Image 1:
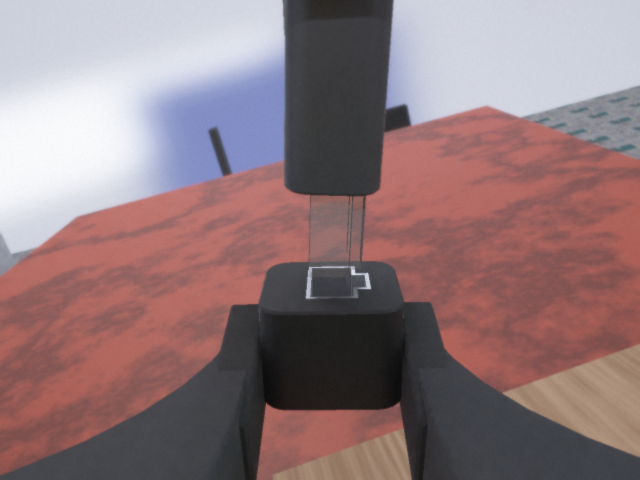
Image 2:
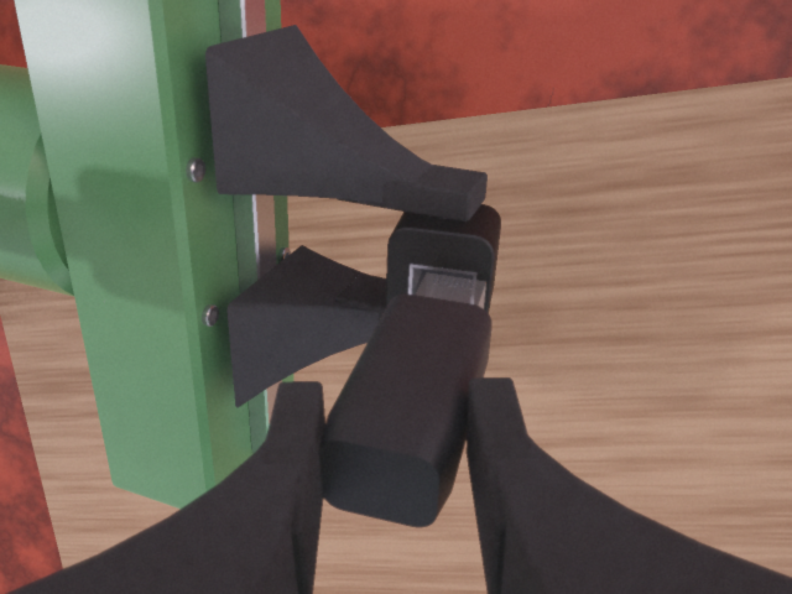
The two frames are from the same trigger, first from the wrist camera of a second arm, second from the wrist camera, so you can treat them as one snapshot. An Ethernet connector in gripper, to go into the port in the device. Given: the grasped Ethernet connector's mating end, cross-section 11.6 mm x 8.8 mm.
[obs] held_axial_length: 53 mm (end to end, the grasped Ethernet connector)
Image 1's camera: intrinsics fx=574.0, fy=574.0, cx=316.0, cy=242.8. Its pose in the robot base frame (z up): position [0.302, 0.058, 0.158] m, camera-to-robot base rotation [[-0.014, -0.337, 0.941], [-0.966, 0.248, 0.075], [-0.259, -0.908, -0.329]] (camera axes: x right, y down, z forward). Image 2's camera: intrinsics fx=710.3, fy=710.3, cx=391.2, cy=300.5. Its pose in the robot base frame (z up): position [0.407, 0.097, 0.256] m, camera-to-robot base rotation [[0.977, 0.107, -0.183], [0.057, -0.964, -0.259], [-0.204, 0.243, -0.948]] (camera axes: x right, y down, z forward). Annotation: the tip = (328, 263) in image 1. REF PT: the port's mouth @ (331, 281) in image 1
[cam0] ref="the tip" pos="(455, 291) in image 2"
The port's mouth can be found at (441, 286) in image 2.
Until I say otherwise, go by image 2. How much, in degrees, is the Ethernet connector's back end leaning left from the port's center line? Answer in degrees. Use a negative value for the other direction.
3

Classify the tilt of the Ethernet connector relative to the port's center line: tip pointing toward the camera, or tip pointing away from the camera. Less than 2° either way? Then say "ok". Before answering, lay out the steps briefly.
If it were straight, the Ethernet connector would be seen about 28° from end-on
It's seen about 32° from end-on
Its back end leans 32 - 28 = 4° away from the camera, so its tip points toward the camera
Final answer: Toward

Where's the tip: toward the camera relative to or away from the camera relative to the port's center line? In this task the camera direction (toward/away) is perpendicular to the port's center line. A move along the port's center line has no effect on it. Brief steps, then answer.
Image 2: tip at (455, 291), port at (441, 286)
Image 1: tip at (328, 263), port at (331, 281)
Let g be the gap along the axis, d the offset away from image 2's camera, and s the offset to the right in image 2
s ≈ 2.8 mm
In image 2 it looks 0.0 mm out along the axis: 0.47 g + 0.88 d - 0.02 s = 0.0
In image 1 it looks 3.1 mm out along the axis: 0.92 g - 0.08 d + 0.39 s = 3.1
Solving: g = 2.1 mm, d = -1.1 mm
Final answer: Toward
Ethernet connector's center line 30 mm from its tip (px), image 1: (335, 83)
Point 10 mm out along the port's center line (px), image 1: (330, 224)
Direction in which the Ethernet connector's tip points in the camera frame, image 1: [-0.03, 0.92, 0.39]
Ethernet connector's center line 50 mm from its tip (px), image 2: (383, 470)
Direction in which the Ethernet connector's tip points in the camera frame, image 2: [0.27, -0.50, 0.82]
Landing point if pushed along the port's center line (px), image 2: (456, 286)
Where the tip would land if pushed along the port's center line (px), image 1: (328, 274)

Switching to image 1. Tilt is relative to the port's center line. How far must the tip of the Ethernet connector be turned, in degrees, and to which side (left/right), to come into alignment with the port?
3 degrees, right

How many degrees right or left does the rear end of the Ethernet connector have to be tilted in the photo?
3° left.
